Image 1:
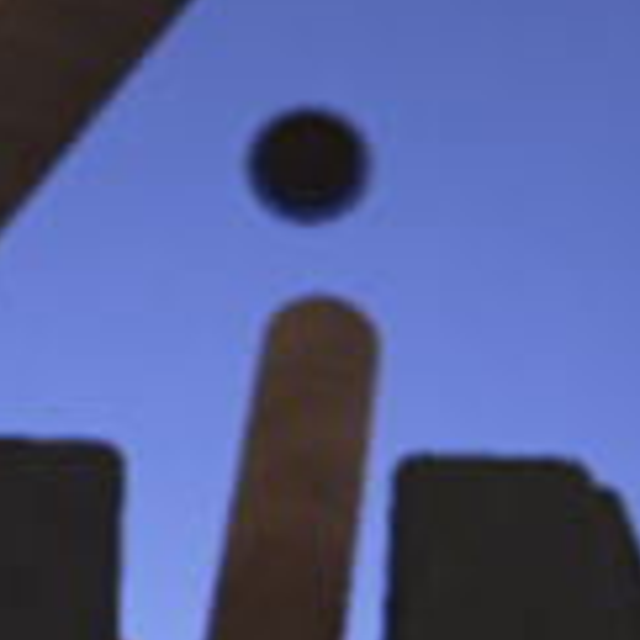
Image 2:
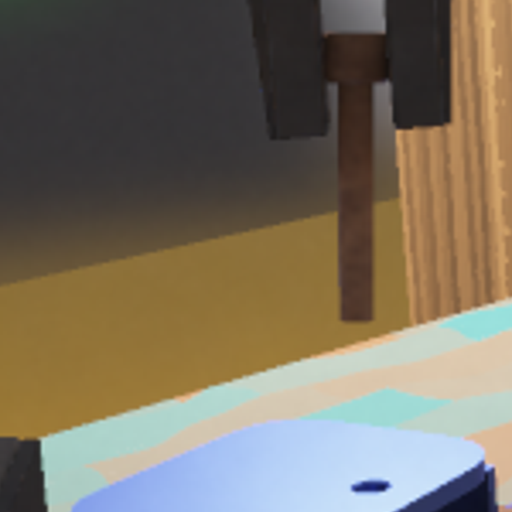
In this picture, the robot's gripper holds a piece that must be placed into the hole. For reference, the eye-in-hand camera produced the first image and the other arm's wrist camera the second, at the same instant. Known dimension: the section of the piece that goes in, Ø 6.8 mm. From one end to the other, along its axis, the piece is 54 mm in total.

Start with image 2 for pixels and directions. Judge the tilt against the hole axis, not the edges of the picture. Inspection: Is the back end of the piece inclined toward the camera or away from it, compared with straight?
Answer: The back end is inclined 4° away from the camera.

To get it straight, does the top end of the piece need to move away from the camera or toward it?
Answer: Toward

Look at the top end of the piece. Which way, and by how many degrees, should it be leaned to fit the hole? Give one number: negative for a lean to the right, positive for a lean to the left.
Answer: +5°

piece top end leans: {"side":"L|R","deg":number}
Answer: {"side":"R","deg":5}

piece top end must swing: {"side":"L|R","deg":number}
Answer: {"side":"L","deg":5}
